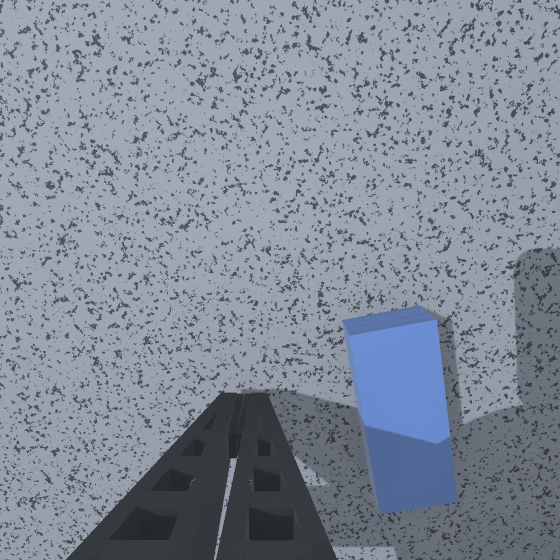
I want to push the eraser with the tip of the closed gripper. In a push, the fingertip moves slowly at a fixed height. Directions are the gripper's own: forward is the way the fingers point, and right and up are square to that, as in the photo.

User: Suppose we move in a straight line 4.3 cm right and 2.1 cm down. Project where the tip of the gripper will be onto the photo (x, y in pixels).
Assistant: (407, 474)

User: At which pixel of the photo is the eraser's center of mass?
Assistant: (399, 410)

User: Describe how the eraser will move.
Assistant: It slides, and turns counterclockwise by about 30° (seen from above).
